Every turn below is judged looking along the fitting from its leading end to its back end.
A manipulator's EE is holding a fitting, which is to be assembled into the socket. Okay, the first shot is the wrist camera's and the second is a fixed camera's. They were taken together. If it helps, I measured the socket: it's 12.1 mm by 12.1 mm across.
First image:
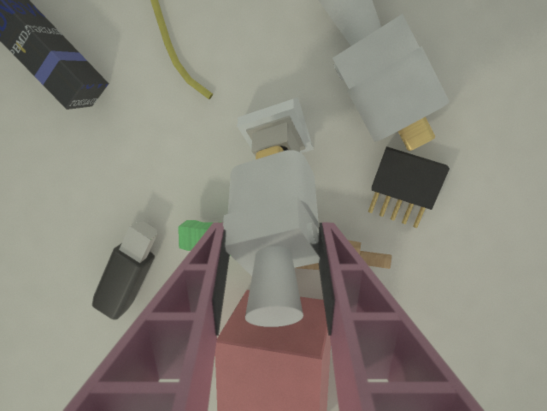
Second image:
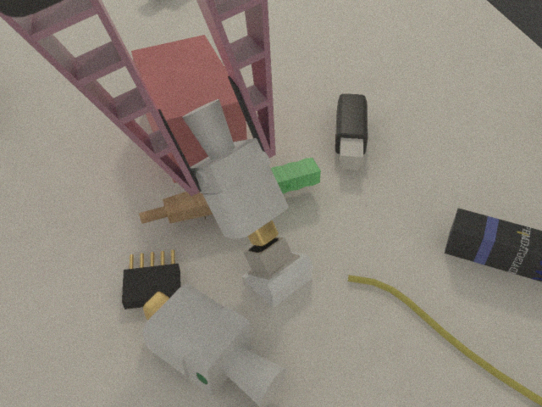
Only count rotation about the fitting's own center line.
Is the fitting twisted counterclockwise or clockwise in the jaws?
Clockwise
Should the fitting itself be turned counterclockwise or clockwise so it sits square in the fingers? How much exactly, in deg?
23.3 degrees counterclockwise
